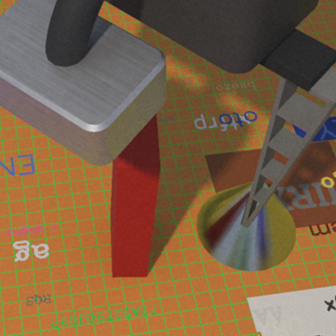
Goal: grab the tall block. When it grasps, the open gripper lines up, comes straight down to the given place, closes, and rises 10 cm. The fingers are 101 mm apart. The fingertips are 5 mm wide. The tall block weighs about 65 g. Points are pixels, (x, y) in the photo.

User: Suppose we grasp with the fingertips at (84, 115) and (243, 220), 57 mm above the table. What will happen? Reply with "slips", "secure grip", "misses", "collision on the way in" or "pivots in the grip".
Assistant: slips
